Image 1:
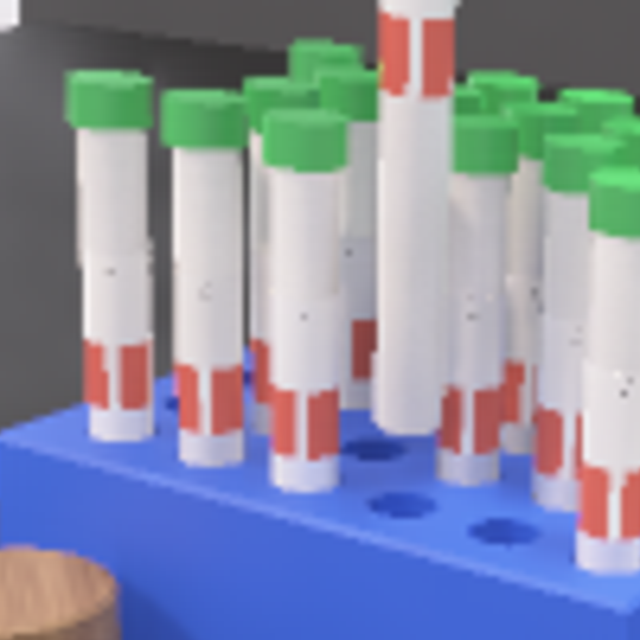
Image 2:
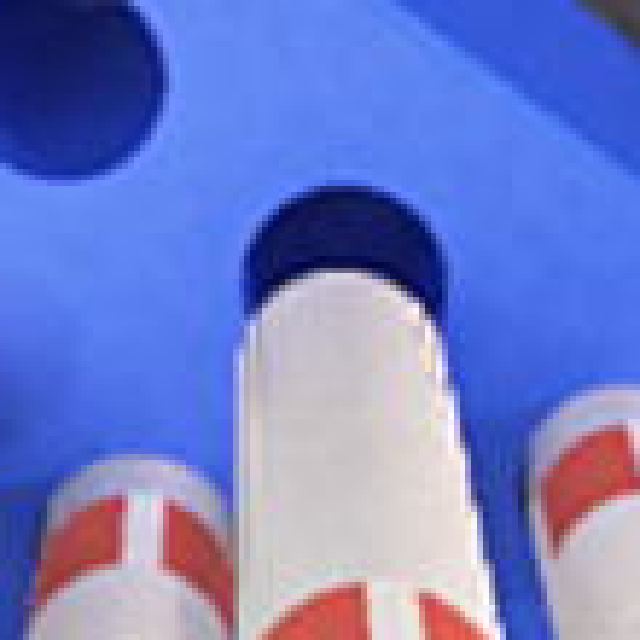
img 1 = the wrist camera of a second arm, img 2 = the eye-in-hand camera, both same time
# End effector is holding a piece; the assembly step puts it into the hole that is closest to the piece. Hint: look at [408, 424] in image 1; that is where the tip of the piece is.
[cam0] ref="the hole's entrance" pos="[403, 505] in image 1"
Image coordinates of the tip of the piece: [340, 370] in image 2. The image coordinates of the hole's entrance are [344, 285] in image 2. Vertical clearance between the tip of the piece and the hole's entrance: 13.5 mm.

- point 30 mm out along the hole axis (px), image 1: [407, 325]
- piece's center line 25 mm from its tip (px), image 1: [412, 272]
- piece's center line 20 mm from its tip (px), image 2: [350, 478]
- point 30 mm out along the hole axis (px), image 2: [360, 459]
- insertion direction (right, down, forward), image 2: [0.01, -0.12, 0.99]
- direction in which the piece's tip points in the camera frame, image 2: [0.01, -0.08, 1.00]
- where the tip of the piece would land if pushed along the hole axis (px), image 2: [333, 297]
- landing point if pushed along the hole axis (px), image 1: [406, 503]
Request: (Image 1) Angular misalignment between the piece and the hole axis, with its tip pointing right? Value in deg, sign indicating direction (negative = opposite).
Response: 0
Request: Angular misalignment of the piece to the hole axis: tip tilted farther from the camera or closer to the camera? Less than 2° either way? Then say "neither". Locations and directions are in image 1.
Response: farther
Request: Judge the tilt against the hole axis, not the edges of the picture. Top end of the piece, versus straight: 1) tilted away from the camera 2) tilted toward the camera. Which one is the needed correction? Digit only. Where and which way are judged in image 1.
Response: 1
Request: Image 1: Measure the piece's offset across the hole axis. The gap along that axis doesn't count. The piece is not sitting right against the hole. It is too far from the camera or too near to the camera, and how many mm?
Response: Too far from the camera, by 0.7 mm.
